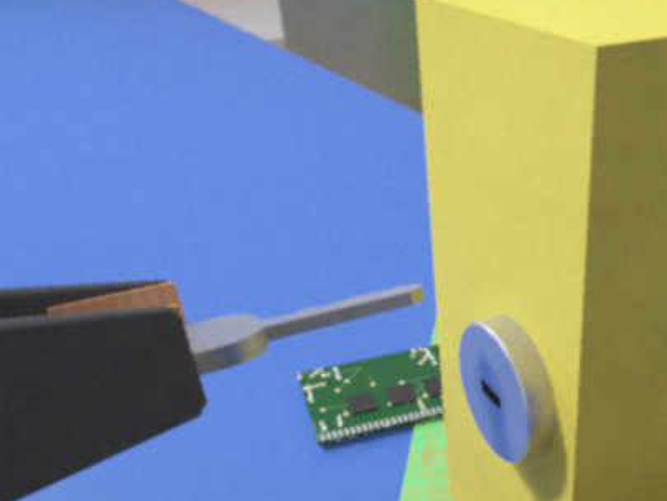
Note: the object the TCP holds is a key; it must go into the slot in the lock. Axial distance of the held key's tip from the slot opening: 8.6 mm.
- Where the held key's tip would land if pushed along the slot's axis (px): (464, 280)
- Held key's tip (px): (421, 291)
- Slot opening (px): (491, 394)
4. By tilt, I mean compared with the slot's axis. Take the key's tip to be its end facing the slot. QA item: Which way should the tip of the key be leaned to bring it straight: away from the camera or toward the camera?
The tip should be leaned 4° away from the camera.
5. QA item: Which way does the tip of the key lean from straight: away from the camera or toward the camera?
The tip leans 4° toward the camera.
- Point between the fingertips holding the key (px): (190, 339)
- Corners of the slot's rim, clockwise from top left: (481, 378), (500, 398), (501, 411), (481, 390)
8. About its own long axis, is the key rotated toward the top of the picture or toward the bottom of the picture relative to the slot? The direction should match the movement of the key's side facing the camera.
Up
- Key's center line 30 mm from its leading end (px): (251, 333)
